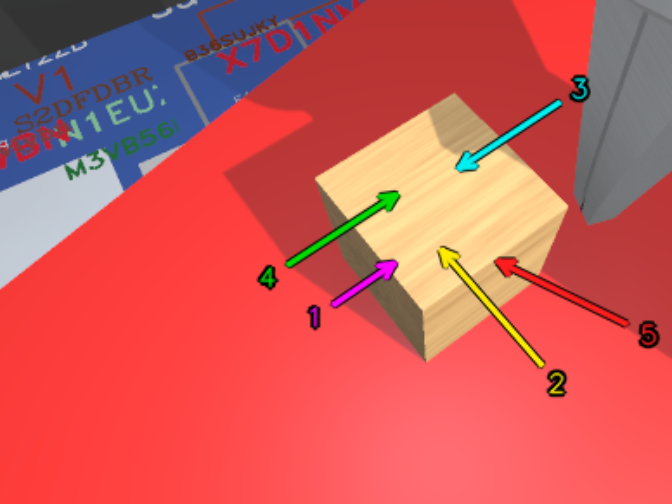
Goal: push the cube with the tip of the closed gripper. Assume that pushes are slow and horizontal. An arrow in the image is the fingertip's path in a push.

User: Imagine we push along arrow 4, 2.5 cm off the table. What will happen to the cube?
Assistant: It slides, and turns clockwise by about 40° (seen from above).
